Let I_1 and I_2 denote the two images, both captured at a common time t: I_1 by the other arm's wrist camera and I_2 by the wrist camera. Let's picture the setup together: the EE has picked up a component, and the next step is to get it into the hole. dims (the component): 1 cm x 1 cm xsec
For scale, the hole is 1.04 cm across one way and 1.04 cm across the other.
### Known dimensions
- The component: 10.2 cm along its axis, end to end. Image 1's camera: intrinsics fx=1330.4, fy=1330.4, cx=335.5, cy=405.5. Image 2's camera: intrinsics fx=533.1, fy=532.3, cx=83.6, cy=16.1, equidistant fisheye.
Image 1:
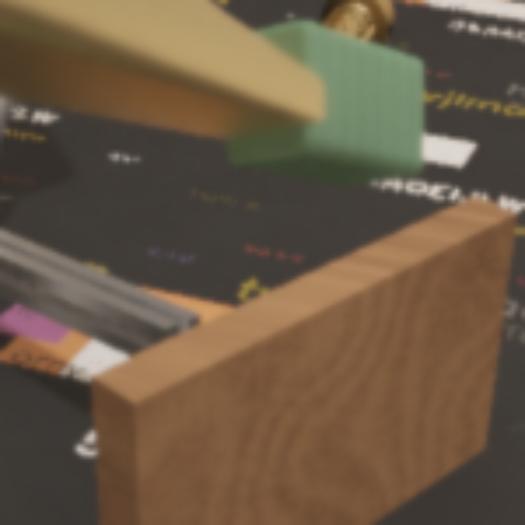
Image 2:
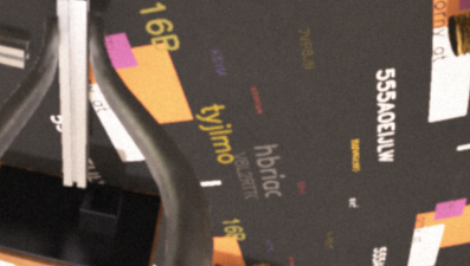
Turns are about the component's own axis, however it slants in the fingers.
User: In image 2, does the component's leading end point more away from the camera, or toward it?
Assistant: Away
